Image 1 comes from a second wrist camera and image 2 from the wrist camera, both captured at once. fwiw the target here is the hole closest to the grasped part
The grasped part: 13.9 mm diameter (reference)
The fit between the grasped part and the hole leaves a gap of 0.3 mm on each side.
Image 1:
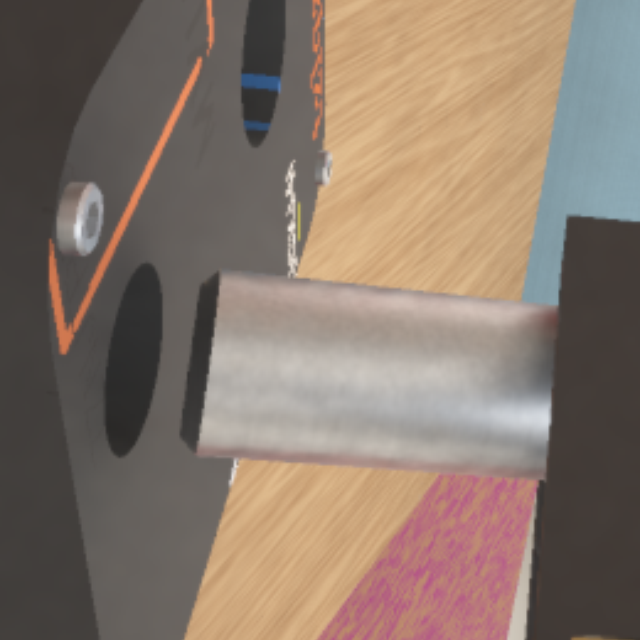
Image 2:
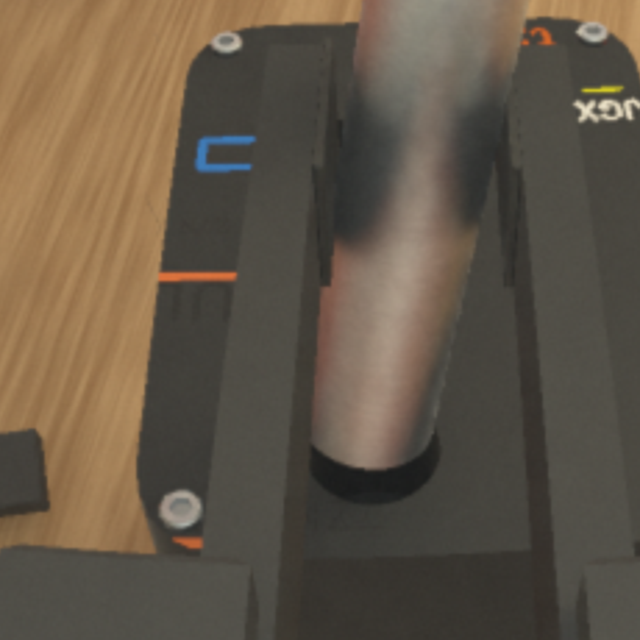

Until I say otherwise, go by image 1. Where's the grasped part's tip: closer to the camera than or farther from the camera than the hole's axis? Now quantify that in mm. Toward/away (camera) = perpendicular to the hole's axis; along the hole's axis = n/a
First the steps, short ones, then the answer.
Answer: Image 1: tip at (190, 359), hole at (135, 359)
Image 2: tip at (364, 429), hole at (372, 449)
Let g be the gap along the axis, d the offset away from image 1's camera, and s the offset downward in image 1
s ≈ -0.3 mm
In image 1 it looks 3.8 mm out along the axis: 0.97 g + 0.25 d = 3.8
In image 2 it looks -0.7 mm across the axis (right is positive): 0.72 d + 0.7 s = -0.7
Solving: g = 4.1 mm, d = -0.7 mm
Answer: closer, 0.7 mm
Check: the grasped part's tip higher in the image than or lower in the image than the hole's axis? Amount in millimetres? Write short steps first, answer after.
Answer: Tip at (190, 359), hole at (135, 359)
Gap along the axis ≈ 4.2 mm
Pushed straight in, it lands at (133, 354)
Its miss has a component of 4.0 px up in the image
Scale that way ≈ 13.6 px/mm
Offset = 4.0 / 13.6 = 0.3 mm
Answer: higher, 0.3 mm
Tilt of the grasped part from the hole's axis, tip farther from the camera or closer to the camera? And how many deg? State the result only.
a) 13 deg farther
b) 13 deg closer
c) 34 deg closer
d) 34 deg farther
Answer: b
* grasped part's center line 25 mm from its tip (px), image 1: (516, 389)
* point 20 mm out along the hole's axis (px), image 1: (403, 383)
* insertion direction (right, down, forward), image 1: [-0.99, -0.10, -0.07]
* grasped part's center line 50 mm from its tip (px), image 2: (444, 7)
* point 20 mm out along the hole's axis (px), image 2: (367, 332)
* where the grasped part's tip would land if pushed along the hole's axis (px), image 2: (365, 451)
